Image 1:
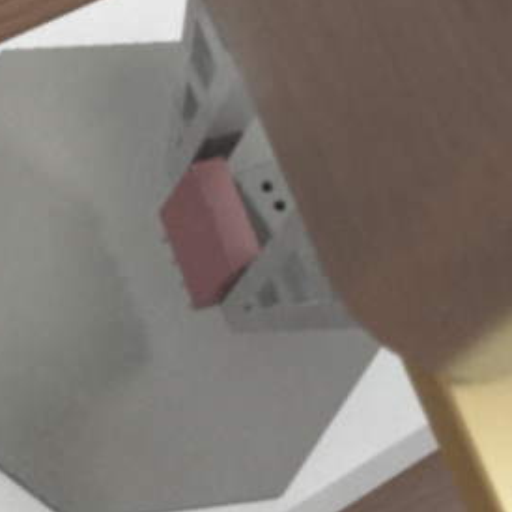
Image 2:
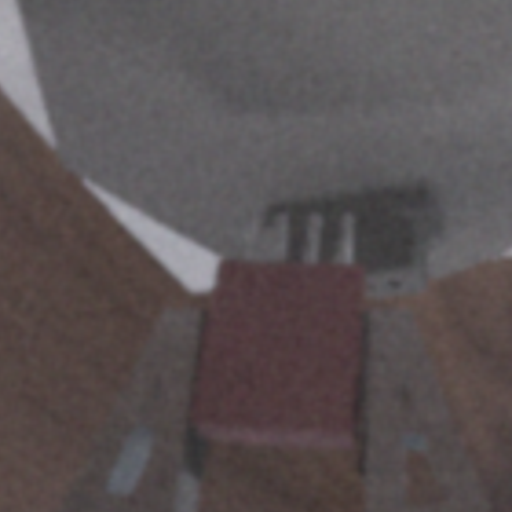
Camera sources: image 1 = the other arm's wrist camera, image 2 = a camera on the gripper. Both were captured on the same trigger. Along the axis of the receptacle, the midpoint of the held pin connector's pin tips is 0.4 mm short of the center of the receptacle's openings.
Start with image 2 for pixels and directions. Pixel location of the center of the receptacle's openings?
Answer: (354, 289)

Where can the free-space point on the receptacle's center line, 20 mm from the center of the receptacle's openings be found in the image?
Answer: (350, 439)

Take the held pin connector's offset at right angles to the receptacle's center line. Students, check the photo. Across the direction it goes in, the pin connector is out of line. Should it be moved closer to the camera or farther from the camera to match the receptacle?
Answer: Farther

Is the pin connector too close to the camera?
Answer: Yes.

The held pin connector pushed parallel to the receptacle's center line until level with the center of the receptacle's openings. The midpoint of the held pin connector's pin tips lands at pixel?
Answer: (299, 213)

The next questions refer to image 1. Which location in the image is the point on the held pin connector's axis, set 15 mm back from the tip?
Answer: (207, 238)

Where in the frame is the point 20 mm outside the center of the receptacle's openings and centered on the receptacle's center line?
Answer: (333, 158)

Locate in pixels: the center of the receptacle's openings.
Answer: (286, 215)

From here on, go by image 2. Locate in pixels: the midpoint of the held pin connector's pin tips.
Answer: (299, 216)

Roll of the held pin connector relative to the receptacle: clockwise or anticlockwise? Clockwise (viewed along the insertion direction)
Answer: clockwise

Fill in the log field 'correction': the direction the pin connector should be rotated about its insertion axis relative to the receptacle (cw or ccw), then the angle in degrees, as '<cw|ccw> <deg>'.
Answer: ccw 11

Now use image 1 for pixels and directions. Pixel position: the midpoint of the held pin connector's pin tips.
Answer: (178, 272)

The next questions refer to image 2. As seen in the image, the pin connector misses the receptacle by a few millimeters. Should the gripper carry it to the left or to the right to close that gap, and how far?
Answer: To the right, 7 mm

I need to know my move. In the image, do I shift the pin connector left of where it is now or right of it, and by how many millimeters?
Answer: Right of it, 7 mm

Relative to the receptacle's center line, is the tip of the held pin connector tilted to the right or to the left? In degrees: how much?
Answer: right, 2°

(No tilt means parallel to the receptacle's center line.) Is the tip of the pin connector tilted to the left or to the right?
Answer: The tip is tilted to the right.

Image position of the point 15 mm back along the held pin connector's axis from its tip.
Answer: (284, 343)

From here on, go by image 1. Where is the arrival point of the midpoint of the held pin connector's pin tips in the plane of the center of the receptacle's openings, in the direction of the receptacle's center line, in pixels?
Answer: (178, 273)

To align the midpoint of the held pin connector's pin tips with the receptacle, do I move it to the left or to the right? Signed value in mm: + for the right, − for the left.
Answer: 17

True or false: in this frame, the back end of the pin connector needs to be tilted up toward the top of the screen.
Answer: True

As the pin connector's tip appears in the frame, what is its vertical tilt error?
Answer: Tip tilted up
